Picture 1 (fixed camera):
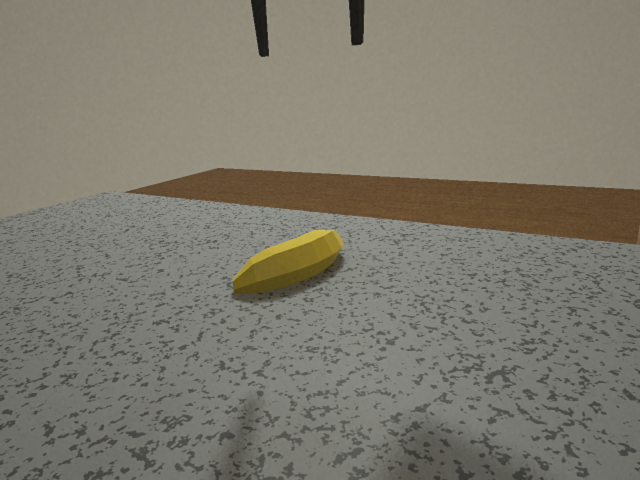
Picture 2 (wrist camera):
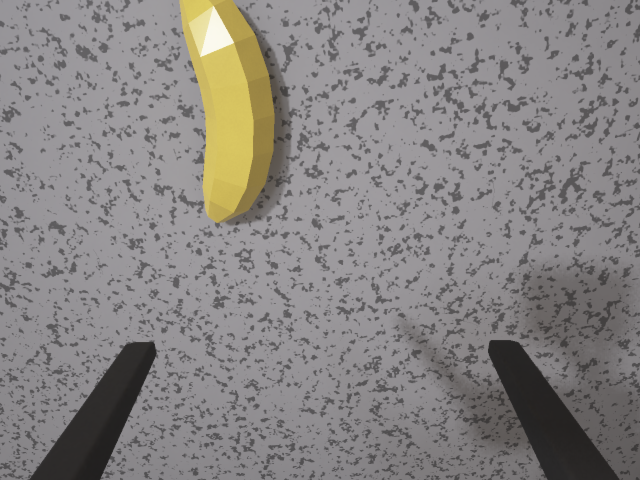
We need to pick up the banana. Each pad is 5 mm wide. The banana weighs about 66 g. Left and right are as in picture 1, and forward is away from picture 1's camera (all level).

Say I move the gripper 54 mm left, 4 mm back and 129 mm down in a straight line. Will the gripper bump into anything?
No
